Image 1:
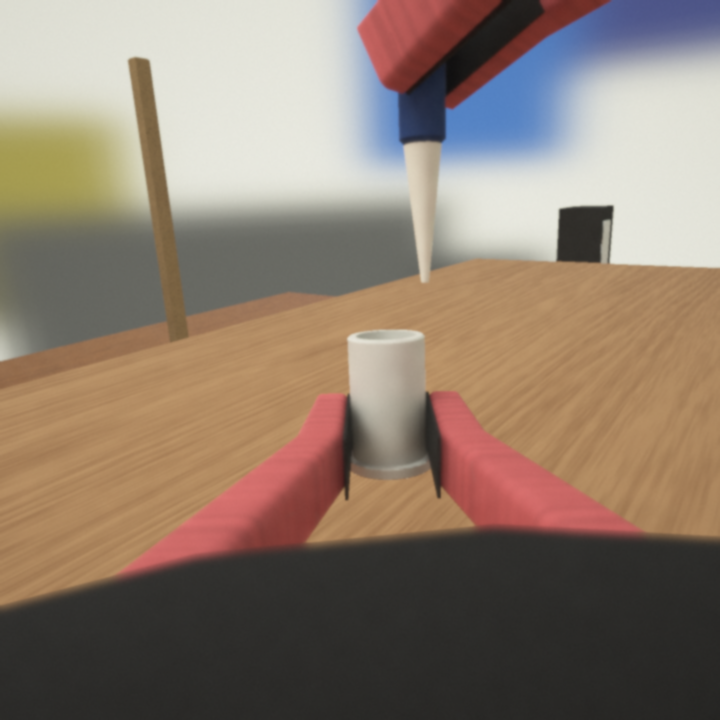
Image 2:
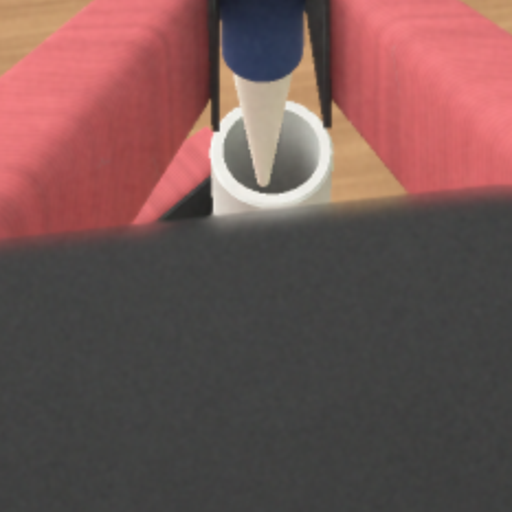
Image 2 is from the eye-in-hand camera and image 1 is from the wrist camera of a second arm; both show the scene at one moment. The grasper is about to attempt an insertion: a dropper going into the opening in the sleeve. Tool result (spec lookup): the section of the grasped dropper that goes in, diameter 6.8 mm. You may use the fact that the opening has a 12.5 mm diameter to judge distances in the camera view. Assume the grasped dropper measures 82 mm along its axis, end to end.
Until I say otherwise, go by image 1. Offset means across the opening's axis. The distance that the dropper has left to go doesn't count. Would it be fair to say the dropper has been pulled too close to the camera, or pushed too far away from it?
pulled
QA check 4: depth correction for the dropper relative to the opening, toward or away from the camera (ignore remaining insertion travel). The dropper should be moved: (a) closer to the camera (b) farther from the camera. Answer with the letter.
b
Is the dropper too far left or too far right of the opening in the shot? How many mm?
Right, 7.9 mm
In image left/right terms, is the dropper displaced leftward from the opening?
No
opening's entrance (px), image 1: (385, 335)
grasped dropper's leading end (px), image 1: (425, 282)
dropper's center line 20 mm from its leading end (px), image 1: (423, 171)
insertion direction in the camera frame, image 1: [0.04, 0.98, 0.19]
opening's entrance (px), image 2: (271, 149)
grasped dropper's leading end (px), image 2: (263, 180)
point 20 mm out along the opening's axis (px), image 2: (272, 55)
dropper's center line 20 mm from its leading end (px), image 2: (262, 79)
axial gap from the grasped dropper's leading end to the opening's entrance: 11.0 mm
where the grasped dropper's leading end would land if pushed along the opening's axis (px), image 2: (263, 229)
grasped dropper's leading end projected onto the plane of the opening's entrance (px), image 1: (426, 340)
